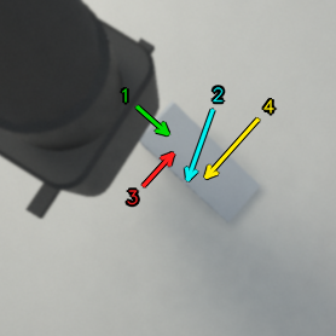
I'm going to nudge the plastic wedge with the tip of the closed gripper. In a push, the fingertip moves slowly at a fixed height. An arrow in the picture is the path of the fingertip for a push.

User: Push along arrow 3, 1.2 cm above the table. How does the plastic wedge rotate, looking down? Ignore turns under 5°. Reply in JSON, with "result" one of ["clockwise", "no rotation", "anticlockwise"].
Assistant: {"result": "clockwise"}
